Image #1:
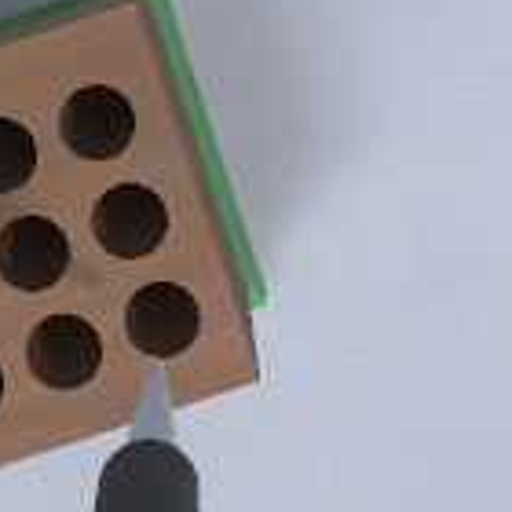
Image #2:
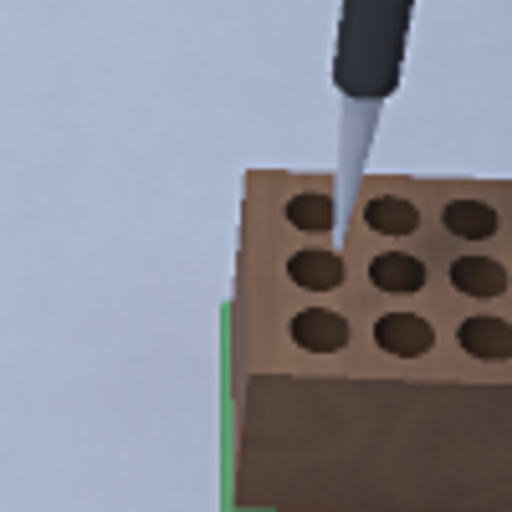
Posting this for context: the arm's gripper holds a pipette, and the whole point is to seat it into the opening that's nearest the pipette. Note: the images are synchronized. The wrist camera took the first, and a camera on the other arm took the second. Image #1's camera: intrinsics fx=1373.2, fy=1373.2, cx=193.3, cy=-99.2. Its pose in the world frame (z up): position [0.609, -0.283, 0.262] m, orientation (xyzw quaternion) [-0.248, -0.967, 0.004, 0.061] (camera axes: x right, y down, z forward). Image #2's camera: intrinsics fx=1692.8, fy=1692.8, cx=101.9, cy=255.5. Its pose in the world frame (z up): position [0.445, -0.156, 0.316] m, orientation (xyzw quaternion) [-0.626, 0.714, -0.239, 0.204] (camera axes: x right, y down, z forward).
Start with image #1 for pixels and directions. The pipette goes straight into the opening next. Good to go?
Yes. It's lined up and straight, so push it straight in.
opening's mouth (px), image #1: [162, 319]
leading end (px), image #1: [158, 366]
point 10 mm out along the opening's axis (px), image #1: [160, 340]
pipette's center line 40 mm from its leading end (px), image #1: [148, 491]
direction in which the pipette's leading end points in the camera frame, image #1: [0.00, 0.00, 1.00]
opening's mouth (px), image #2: [319, 330]
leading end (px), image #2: [337, 246]
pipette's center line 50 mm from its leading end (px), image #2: [373, 28]
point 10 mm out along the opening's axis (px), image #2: [325, 295]
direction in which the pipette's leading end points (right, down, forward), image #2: [-0.01, 0.69, 0.72]
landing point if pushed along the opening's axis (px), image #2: [323, 331]
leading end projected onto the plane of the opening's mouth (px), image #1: [162, 314]
